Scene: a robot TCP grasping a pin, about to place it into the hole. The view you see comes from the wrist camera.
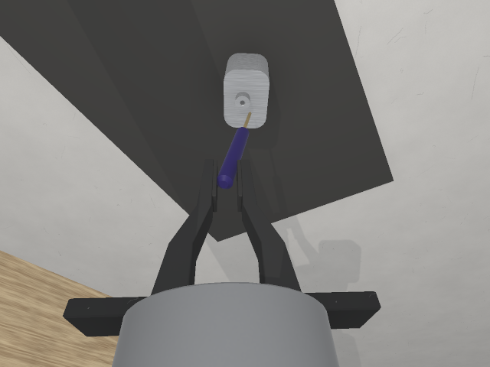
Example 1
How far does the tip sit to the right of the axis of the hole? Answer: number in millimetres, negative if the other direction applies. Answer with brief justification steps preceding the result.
Tip at [250, 112], hole at [242, 103]
Gap along the axis ≈ 2.4 mm
Pushed straight in, it lands at [250, 110]
Its miss has a component of 8.5 px to the right
Scale that way ≈ 1.33 px/mm
Offset = 8.5 / 1.33 = 6.4 mm
So: +6.4
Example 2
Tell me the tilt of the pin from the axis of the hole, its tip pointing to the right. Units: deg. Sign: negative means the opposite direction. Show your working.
Tip at [250, 112]
50 mm back along its center line: [239, 140]
If it were straight, that would be at [249, 150]
The difference has a component of 10.0 px to the left
At about 1.61 px/mm, that's 10.0 / 1.61 = 6.2 mm
Its tail end leans asin(6.2 / 50) = 7° that way, so its tip points to the right
So: +7
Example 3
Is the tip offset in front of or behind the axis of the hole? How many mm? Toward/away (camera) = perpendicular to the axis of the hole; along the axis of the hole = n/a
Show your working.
Tip at [250, 112], hole at [242, 103]
Gap along the axis ≈ 2.4 mm
Pushed straight in, it lands at [250, 110]
Its miss has a component of 7.0 px away from the viewer
Scale that way ≈ 1.22 px/mm
Offset = 7.0 / 1.22 = 5.7 mm
So: 5.7 mm behind
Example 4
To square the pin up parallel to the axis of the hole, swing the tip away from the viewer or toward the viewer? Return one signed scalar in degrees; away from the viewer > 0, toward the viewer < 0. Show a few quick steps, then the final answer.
Tip at [250, 112]
50 mm back along its center line: [239, 140]
If it were straight, that would be at [249, 150]
The difference has a component of 8.6 px toward the viewer
At about 1.34 px/mm, that's 8.6 / 1.34 = 6.4 mm
Its tail end leans asin(6.4 / 50) = 7° that way, so its tip points away from the viewer
So: -7
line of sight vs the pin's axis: 22°
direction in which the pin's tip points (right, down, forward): [0.15, -0.56, 0.82]
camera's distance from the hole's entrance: 22.3 cm
